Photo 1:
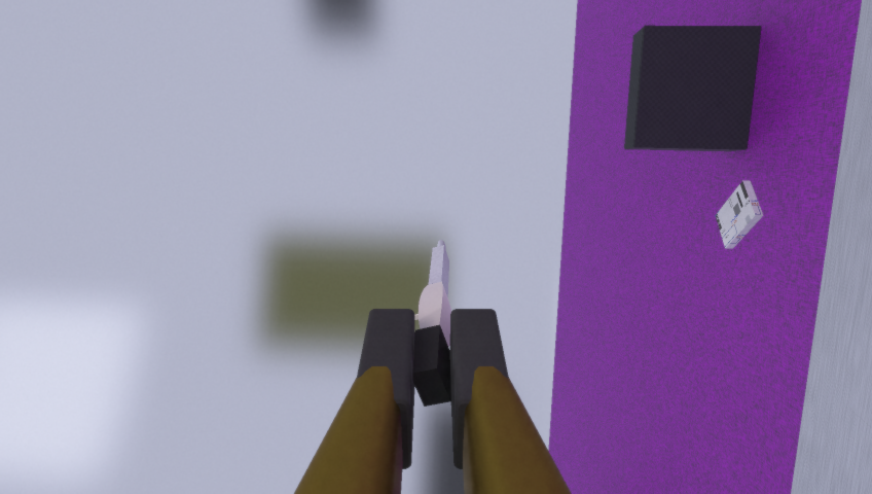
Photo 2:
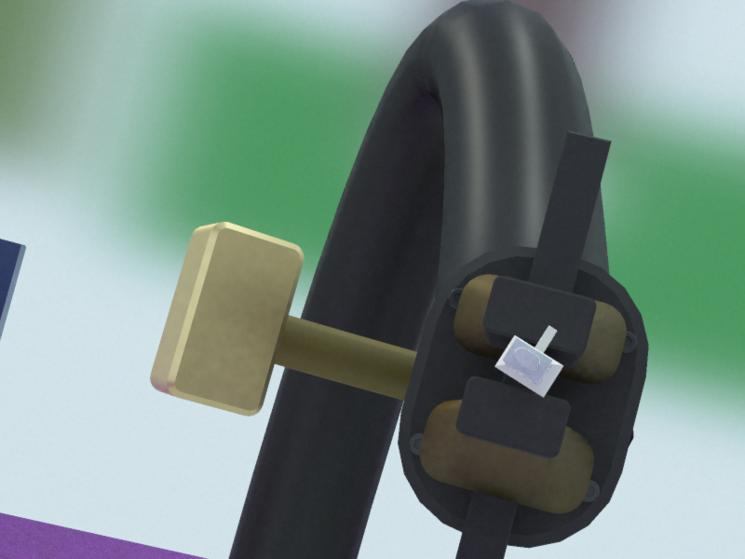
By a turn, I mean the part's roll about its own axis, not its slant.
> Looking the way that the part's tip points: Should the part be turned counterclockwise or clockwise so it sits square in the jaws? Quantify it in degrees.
18° clockwise
